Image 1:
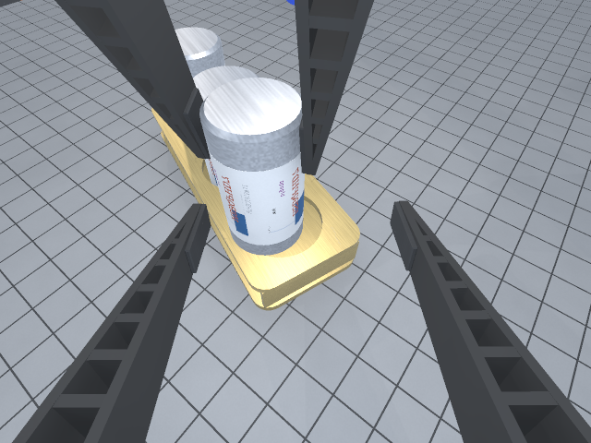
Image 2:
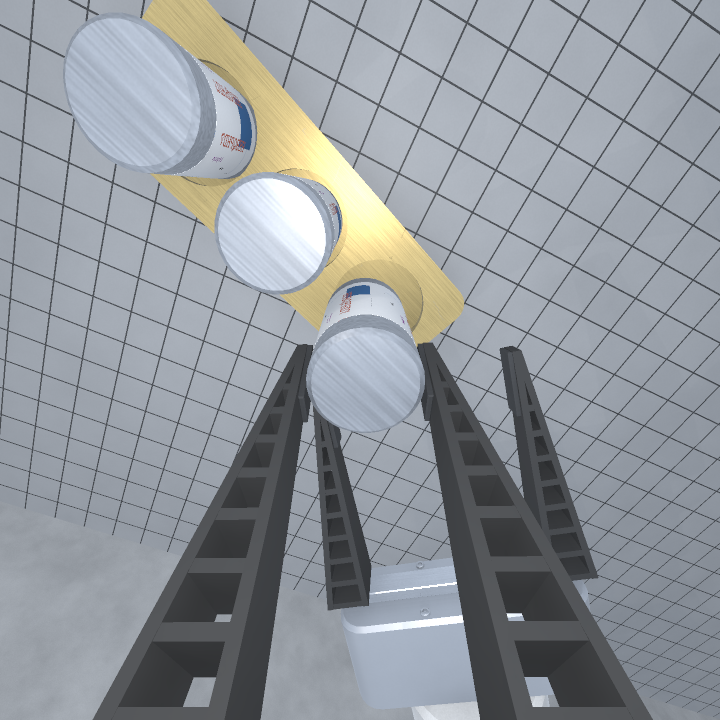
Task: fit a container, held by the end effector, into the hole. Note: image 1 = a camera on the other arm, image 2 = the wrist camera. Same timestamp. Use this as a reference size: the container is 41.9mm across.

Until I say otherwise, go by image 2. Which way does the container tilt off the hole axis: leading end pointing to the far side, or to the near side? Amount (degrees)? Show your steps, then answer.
If it were straight, the container would be seen about 18° from end-on
It's seen about 18° from end-on
Its back end leans 18 - 18 = 0°
Answer: 0°

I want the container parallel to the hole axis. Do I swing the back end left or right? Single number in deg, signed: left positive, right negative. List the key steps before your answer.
Leading end at (364, 315)
50 mm back along its center line: (365, 351)
If it were straight, that would be at (365, 351)
The difference has a component of 0.0 px right
At about 2.37 px/mm, that's 0.0 / 2.37 = 0.0 mm
Its back end leans asin(0.0 / 50) = 0° that way
Answer: 0

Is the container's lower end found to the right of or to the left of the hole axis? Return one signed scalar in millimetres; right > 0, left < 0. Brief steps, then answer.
Leading end at (364, 315), hole at (377, 306)
Gap along the axis ≈ 0.1 mm
Pushed straight in, it lands at (364, 315)
Its miss has a component of 13.6 px left
Scale that way ≈ 1.85 px/mm
Offset = 13.6 / 1.85 = 7.4 mm
Answer: -7.4

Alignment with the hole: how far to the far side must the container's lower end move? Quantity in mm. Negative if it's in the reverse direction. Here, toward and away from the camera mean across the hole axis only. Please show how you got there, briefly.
Image 2: leading end at (364, 315), hole at (377, 306)
Image 1: leading end at (266, 226), hole at (280, 221)
Let g be the gap along the axis, d the offset away from image 2's camera, and s the offset to the right in image 2
s ≈ -7.3 mm
In image 2 it looks 4.1 mm out along the axis: 0.28 g + 0.96 d + 0.06 s = 4.1
In image 1 it looks -2.3 mm out along the axis: 0.6 g - 0.78 d - 0.17 s = -2.3
Solving: g = 0.2 mm, d = 4.7 mm
Answer: -4.7
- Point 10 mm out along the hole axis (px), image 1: (280, 210)
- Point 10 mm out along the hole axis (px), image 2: (378, 311)
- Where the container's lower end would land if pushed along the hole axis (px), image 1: (266, 226)

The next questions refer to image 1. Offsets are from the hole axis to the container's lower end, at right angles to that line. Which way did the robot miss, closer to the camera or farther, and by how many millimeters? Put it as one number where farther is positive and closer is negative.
-2.7 mm

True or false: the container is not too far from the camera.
True
